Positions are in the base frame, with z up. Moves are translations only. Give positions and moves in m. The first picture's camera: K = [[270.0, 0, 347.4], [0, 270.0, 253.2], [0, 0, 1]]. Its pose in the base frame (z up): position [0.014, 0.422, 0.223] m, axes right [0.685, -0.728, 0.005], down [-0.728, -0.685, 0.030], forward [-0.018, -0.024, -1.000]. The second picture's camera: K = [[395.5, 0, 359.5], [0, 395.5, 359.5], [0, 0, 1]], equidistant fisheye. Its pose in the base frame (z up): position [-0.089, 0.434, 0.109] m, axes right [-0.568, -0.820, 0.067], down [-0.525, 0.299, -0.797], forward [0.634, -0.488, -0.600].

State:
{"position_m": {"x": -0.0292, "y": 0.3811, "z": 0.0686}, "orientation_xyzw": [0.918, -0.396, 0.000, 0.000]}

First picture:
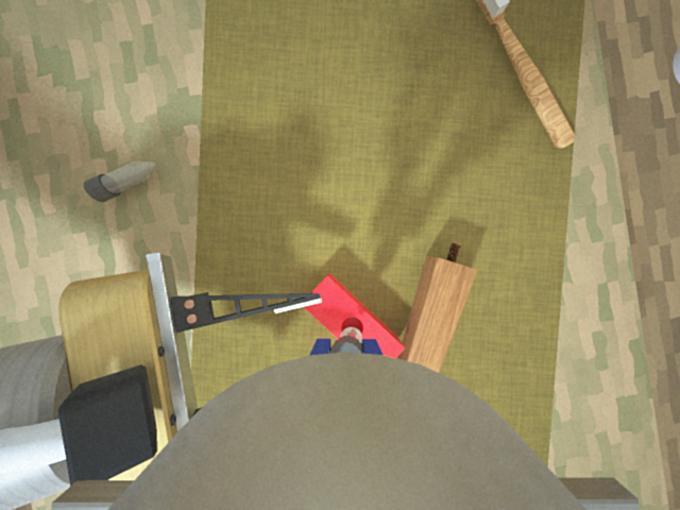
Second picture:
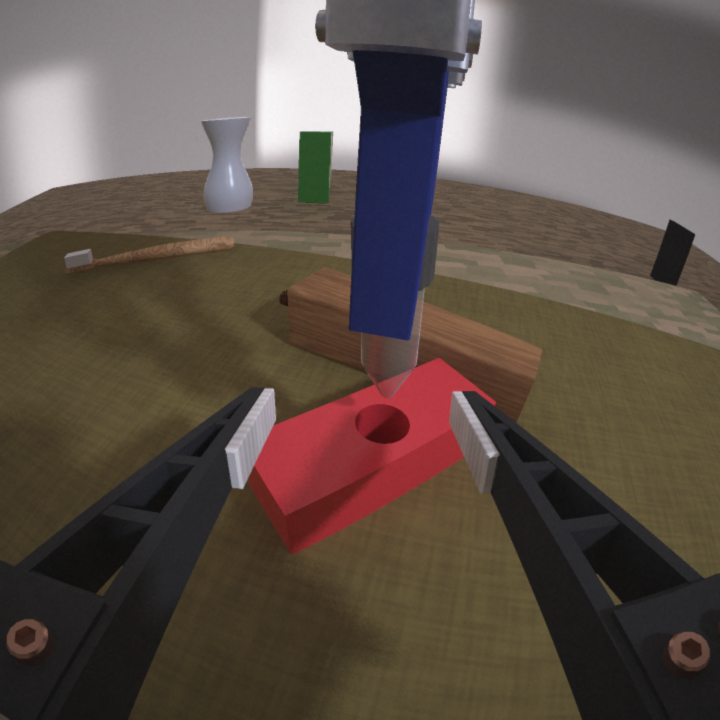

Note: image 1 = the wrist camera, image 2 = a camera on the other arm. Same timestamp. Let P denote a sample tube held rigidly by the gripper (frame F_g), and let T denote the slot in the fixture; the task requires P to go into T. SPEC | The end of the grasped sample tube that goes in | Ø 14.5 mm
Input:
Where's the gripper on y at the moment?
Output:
0.3811

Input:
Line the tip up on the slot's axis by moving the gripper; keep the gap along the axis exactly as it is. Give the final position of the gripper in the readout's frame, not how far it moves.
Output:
{"x": -0.0292, "y": 0.3811, "z": 0.0686}

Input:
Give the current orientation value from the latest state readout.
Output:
[0.918, -0.396, 0.000, 0.000]
